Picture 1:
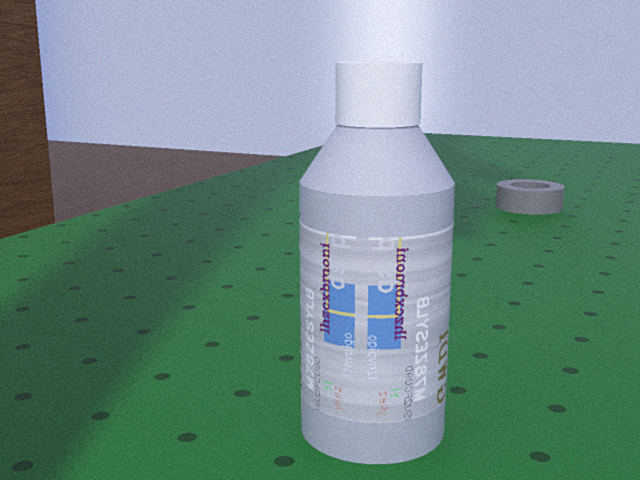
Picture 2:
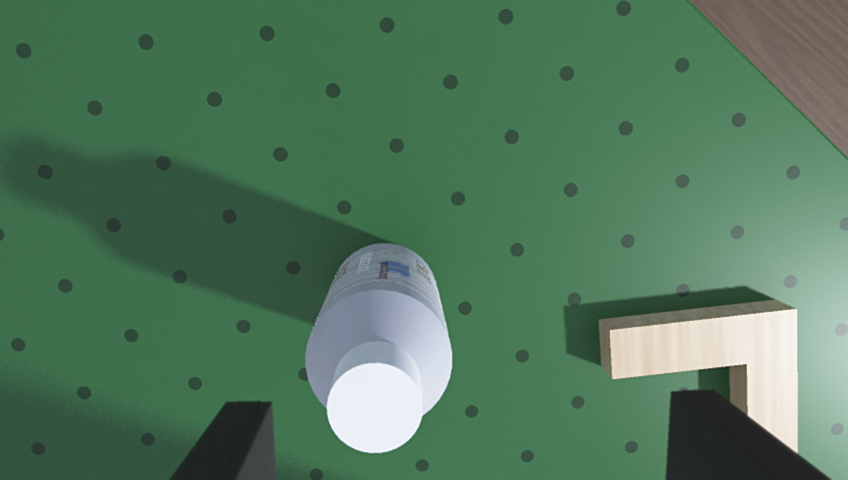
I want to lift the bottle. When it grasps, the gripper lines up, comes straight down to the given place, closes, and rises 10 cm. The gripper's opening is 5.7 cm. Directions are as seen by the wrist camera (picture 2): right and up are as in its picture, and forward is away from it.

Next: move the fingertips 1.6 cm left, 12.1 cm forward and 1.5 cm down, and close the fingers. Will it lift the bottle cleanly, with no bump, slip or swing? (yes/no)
yes
